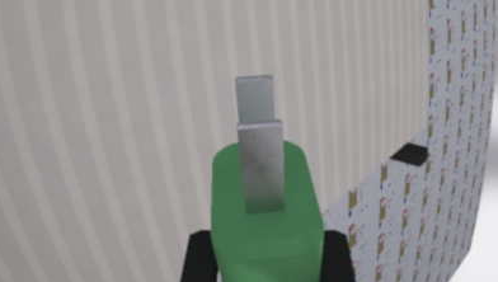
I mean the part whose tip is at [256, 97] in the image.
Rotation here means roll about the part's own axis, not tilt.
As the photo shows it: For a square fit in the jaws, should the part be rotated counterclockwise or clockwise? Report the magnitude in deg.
5 degrees clockwise
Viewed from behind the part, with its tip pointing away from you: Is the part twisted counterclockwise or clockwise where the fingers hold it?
clockwise
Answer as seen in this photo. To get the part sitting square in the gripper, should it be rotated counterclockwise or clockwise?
clockwise
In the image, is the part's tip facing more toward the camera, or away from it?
toward
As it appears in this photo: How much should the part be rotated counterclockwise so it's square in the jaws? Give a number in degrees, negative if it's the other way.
-5
